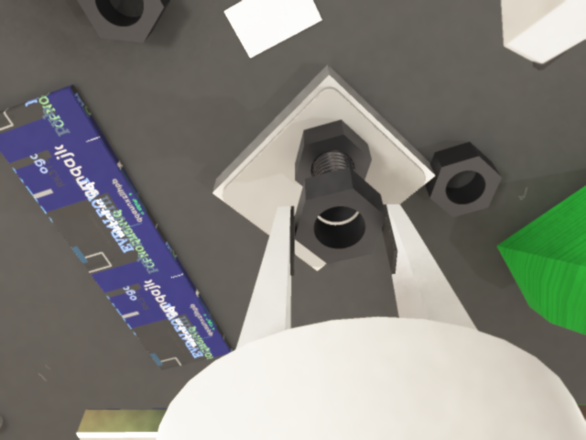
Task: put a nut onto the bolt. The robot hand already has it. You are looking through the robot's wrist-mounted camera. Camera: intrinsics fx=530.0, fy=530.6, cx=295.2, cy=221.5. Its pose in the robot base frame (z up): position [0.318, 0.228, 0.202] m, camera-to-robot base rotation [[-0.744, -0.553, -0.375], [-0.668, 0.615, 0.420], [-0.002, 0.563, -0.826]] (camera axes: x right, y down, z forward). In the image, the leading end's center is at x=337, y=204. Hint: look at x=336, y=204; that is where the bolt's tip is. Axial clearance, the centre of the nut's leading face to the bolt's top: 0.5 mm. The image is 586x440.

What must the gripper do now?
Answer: It's lined up and straight, so push it straight on.
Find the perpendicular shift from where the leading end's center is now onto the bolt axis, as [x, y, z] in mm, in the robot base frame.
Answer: [0.0, 0.1, 0.0]
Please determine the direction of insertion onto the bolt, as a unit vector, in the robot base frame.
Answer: [0.00, 0.00, -1.00]
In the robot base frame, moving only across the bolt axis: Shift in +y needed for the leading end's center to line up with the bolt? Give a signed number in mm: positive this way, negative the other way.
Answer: 0.1
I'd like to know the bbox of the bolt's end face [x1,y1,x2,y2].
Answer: [315, 185, 358, 221]
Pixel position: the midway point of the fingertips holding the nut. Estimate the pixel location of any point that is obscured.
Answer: x=338, y=216
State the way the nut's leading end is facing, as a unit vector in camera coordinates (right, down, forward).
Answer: [0.01, -0.56, 0.83]
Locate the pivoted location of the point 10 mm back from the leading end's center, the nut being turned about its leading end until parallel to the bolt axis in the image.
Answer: x=339, y=221
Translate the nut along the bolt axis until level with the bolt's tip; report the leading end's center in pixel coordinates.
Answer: x=336, y=204
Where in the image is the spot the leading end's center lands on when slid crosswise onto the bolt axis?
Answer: x=336, y=204
